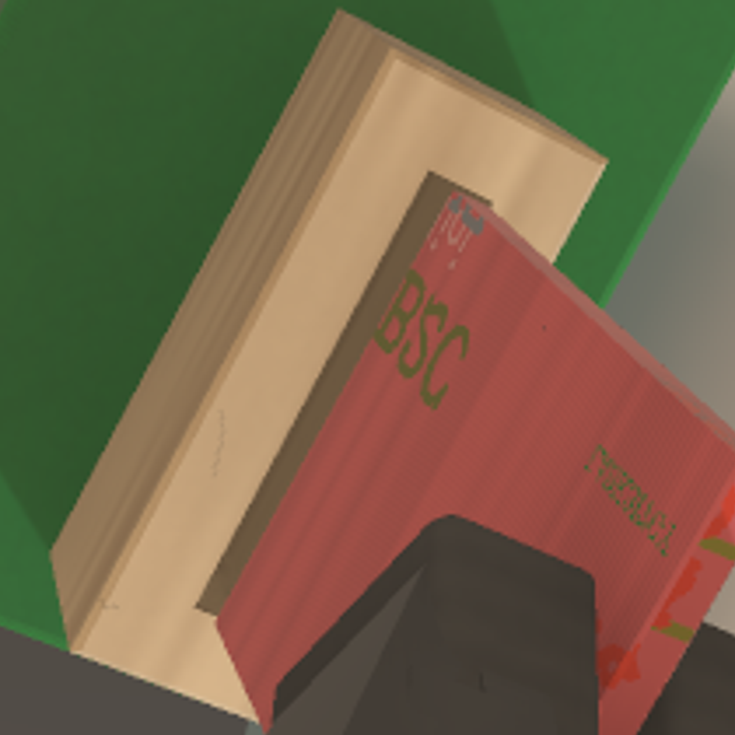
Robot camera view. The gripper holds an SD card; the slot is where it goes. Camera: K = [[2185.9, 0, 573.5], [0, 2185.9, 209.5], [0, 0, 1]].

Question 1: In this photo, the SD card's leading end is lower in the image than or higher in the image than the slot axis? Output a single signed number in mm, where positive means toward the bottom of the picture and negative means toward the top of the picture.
-2
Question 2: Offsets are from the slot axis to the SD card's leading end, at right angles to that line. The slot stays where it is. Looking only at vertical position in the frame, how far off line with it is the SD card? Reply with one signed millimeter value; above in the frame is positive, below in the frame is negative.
+2 mm
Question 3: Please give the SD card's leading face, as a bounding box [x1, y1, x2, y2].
[213, 188, 488, 634]
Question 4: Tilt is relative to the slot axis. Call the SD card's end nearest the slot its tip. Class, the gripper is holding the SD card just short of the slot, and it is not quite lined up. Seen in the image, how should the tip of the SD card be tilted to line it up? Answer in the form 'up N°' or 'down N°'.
down 4°
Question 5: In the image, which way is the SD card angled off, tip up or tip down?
Tip up
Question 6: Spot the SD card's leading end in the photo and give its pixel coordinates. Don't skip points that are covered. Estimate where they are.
[350, 415]
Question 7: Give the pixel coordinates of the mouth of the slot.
[344, 405]
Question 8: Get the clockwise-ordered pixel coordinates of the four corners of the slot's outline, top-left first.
[428, 169], [494, 202], [261, 634], [194, 608]
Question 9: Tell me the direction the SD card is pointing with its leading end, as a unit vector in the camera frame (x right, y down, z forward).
[-0.36, -0.30, 0.88]
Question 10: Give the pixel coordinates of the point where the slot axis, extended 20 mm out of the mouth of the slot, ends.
[436, 550]
